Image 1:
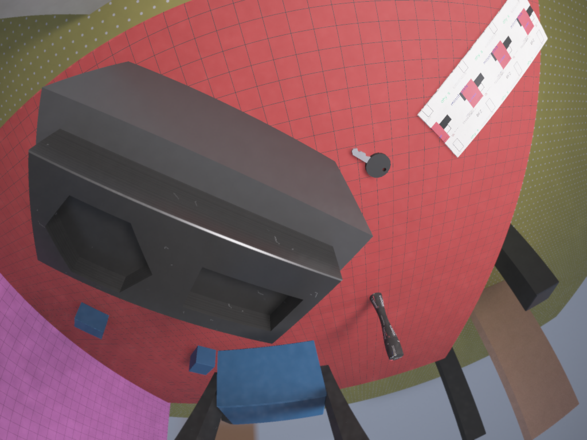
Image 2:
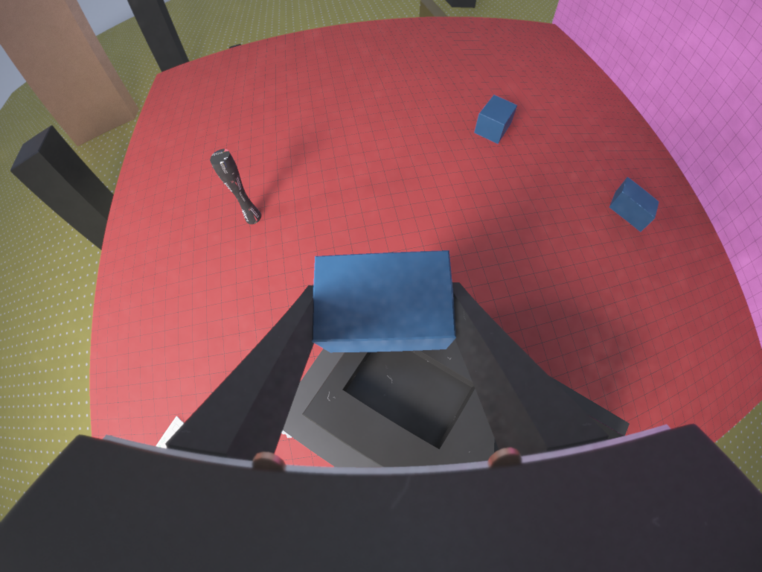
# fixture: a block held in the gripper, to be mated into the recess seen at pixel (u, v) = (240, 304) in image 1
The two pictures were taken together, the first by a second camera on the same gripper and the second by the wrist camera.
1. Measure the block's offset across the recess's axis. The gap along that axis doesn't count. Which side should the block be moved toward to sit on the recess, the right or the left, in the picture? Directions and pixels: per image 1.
left

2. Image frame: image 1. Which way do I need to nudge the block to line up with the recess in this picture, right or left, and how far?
Left, 15.5 mm

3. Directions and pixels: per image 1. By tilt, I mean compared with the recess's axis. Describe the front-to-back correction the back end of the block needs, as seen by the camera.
Leaning away from the camera

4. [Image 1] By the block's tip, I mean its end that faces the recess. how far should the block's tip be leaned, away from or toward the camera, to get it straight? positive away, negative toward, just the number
-5.3°

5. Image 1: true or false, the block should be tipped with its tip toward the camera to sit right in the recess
true

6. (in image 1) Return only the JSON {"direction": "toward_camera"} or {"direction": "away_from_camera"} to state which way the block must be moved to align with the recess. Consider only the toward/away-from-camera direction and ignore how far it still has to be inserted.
{"direction": "toward_camera"}

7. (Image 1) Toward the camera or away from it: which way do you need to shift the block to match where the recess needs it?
Toward

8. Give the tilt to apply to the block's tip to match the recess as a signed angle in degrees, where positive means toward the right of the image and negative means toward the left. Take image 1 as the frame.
+2.4°

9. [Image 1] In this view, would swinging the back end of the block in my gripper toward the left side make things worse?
No

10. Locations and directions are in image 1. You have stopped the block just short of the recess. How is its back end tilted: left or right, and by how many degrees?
Right, 2.4°

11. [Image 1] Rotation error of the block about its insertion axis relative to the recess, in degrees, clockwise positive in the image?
-33.4
